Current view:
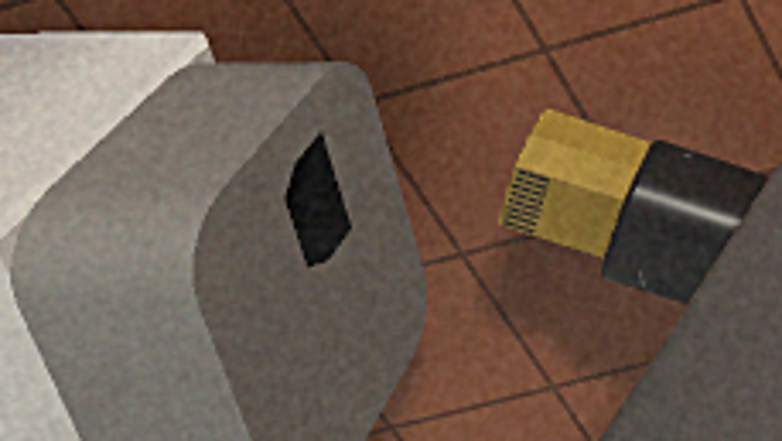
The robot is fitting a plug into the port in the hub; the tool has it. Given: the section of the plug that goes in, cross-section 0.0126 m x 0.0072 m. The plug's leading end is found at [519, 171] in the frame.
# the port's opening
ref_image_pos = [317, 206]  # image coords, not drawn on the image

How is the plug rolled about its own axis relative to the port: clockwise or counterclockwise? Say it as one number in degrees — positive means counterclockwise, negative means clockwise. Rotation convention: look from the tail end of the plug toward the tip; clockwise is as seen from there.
1
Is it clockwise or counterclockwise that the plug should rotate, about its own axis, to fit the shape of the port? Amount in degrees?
Clockwise, 1 degree
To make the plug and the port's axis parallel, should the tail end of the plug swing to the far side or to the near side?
Near side
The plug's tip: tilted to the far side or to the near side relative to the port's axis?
Near side
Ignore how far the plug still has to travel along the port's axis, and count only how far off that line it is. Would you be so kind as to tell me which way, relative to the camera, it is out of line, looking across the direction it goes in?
Away from the camera
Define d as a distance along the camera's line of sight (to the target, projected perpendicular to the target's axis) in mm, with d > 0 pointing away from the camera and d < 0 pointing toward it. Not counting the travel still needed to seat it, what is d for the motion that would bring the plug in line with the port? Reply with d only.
-4.3
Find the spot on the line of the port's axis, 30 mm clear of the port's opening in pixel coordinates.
[603, 203]
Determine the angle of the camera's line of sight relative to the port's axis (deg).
60 degrees
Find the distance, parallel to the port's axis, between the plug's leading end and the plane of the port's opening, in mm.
19.0 mm
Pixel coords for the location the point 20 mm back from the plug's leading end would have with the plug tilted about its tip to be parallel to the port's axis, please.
[702, 170]
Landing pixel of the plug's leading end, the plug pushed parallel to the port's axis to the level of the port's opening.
[345, 173]
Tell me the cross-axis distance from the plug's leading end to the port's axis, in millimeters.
5.5 mm
